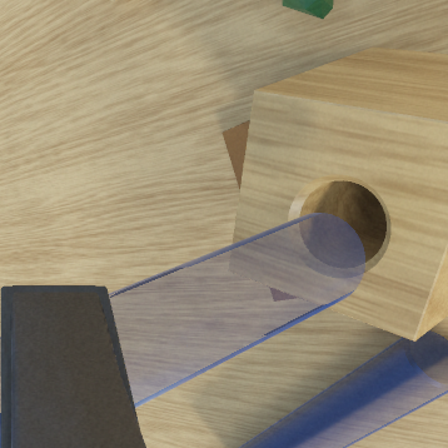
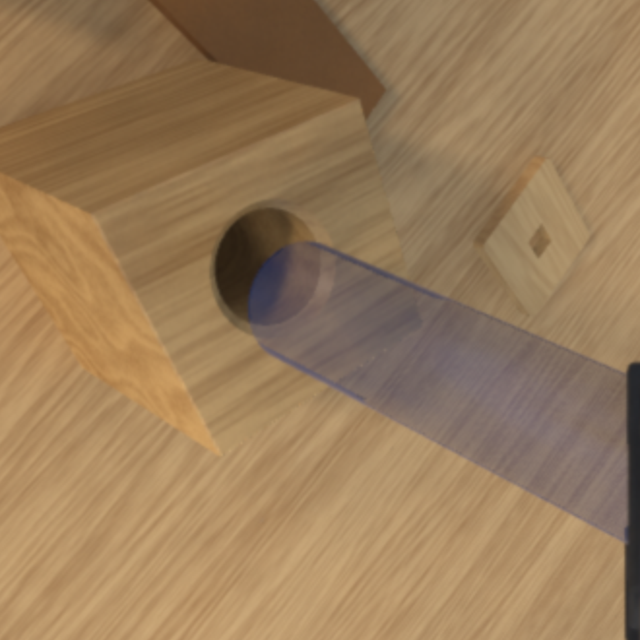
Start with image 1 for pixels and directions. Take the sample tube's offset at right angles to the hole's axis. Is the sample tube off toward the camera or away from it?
toward
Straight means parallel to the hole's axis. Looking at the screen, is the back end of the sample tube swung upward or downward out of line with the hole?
upward
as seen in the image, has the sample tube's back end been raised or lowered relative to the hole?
it's been raised.
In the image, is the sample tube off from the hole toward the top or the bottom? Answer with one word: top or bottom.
bottom
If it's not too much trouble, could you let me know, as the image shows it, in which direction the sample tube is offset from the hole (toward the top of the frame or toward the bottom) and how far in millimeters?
Toward the bottom of the frame, 4.5 mm
